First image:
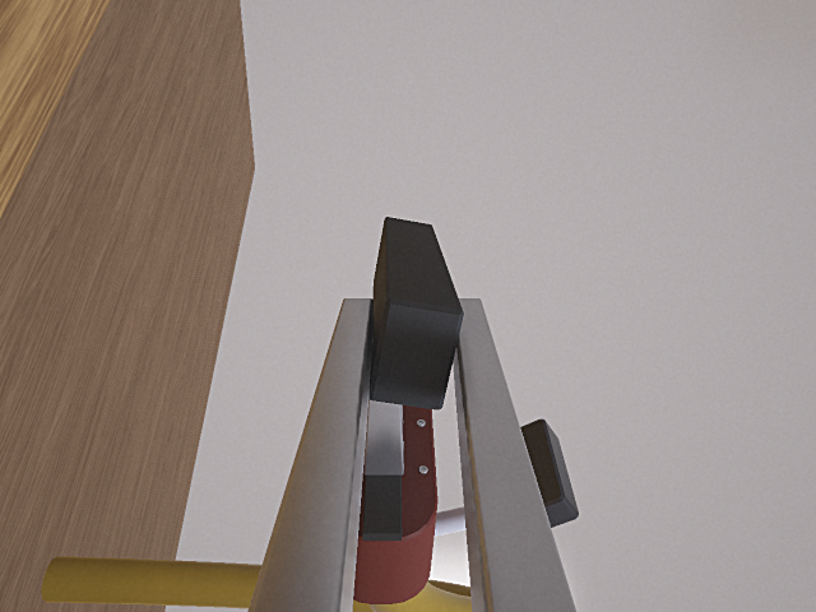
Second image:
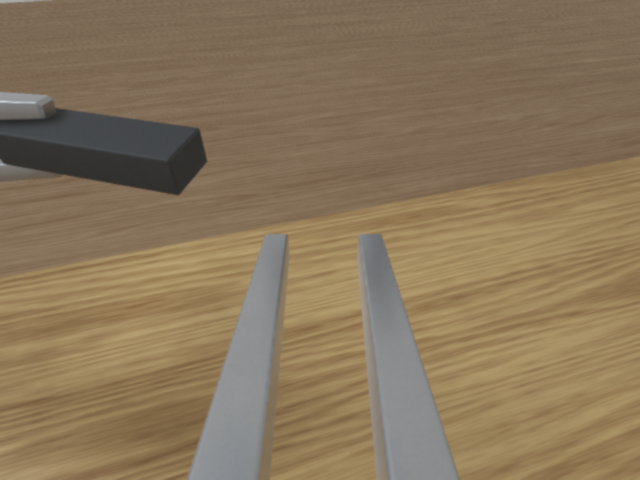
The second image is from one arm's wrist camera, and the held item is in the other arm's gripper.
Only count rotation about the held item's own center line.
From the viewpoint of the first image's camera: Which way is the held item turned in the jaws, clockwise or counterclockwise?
clockwise
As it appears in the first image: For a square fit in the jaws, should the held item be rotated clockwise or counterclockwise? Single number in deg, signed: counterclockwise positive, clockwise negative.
10.7
